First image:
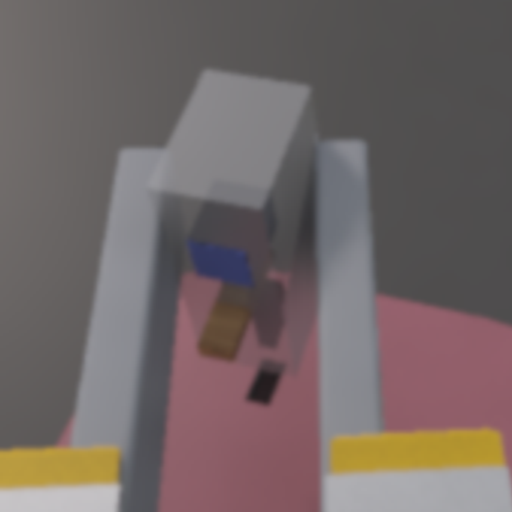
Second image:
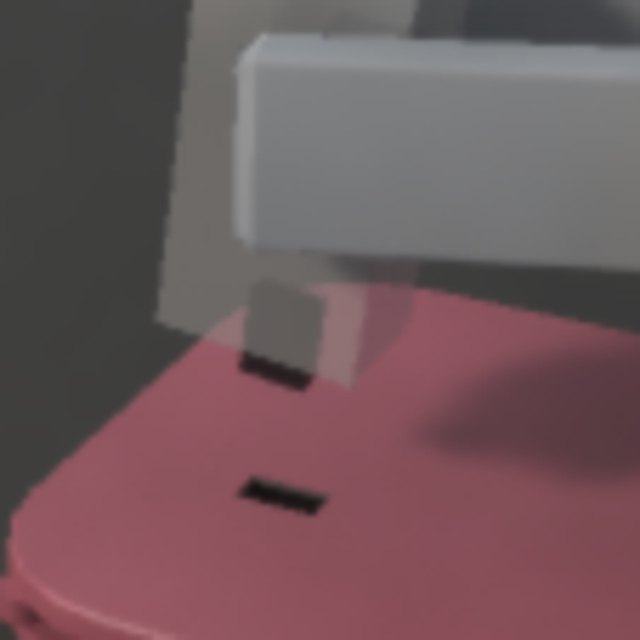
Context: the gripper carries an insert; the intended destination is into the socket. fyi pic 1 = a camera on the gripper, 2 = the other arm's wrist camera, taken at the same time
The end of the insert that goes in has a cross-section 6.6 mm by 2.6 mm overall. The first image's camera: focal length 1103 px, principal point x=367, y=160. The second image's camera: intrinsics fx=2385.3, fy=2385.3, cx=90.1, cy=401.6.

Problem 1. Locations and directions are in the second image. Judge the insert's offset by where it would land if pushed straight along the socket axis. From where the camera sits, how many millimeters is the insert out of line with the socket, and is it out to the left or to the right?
1 mm, to the left

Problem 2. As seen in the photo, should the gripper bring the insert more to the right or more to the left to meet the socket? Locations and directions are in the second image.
It should bring it more to the right.

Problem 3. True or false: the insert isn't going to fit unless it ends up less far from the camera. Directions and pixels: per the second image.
True

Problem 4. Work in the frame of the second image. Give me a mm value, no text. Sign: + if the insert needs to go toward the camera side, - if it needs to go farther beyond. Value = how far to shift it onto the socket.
2

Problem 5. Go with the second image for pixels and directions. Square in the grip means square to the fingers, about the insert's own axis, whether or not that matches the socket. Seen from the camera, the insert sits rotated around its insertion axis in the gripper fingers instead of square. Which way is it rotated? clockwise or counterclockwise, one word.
clockwise

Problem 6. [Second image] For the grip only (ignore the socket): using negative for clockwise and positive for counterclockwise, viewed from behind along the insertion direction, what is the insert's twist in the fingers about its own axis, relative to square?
-17.6°

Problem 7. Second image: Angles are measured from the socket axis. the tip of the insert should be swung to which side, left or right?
right

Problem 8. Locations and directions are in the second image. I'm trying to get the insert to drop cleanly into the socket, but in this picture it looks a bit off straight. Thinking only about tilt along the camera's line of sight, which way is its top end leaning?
Toward the camera

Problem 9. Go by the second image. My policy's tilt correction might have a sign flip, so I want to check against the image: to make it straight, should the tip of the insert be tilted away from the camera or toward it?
The tip should be tilted toward the camera.
